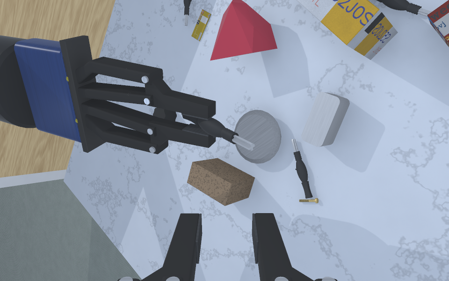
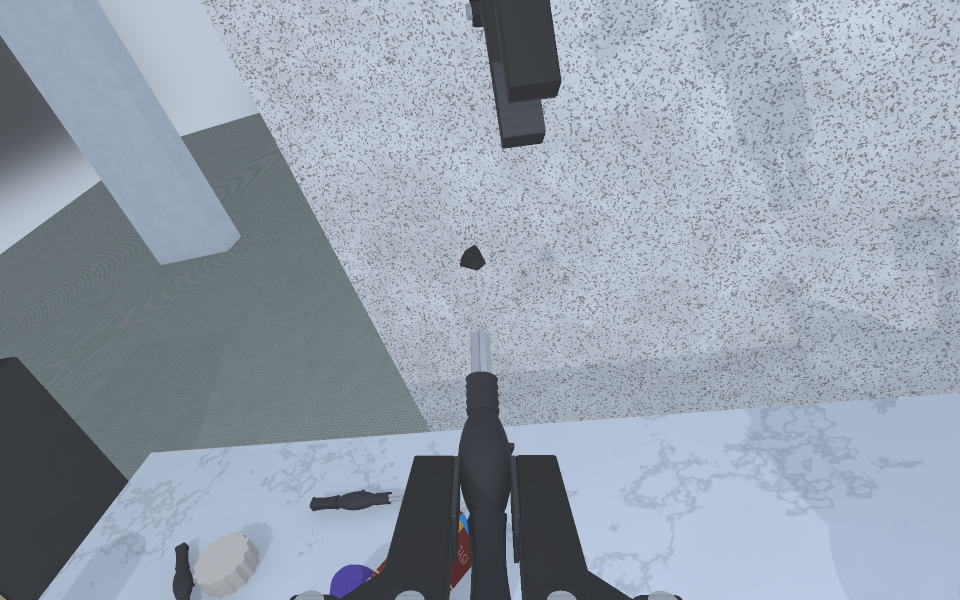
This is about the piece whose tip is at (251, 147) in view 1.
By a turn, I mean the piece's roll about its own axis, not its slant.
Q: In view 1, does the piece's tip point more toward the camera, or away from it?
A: Toward

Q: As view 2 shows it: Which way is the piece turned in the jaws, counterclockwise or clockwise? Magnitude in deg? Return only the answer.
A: 12.3° clockwise

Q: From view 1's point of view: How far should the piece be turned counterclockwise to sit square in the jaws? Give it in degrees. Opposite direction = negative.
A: -12.3
